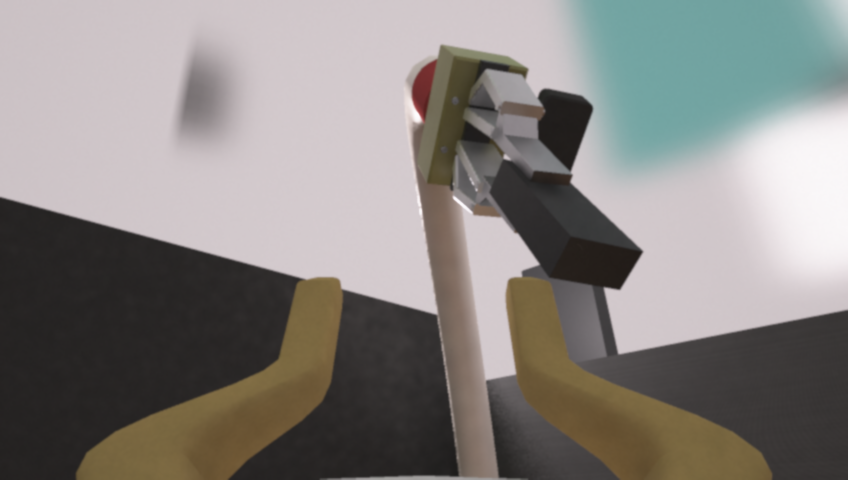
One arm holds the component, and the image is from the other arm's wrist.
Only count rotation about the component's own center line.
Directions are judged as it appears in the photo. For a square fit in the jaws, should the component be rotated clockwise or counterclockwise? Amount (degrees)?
Counterclockwise, 7°

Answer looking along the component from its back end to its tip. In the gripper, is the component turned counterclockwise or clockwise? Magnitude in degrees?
Counterclockwise, 7°

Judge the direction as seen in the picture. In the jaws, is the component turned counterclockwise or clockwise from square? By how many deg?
Clockwise, 7°
